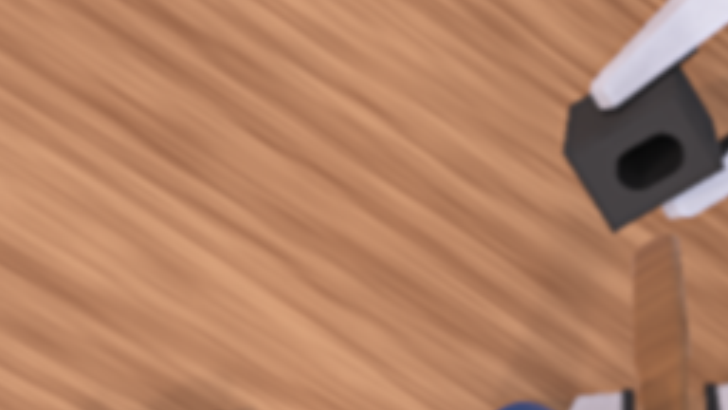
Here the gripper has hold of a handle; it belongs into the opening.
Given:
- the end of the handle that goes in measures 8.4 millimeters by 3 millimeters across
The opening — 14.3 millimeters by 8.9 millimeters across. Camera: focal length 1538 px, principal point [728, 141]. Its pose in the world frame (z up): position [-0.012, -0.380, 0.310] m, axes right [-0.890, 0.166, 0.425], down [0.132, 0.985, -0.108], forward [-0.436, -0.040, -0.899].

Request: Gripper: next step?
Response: It's lined up and straight, so guide it straight in.
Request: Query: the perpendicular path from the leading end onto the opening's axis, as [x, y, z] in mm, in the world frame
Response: [-0.1, -0.3, 0.1]
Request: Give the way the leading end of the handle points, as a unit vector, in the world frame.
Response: [-0.40, -0.30, -0.87]
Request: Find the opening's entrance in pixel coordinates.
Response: [650, 162]
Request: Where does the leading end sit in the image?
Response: [655, 243]
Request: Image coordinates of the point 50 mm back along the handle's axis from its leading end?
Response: [662, 362]
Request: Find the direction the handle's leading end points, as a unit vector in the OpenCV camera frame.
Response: [-0.06, -0.25, 0.97]
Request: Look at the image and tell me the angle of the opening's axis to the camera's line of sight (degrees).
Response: 15.1°
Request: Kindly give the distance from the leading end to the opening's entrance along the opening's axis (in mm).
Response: 50 mm
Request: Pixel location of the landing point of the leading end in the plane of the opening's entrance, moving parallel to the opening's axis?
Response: [649, 163]
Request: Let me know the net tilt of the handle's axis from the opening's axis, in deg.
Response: 0.4°
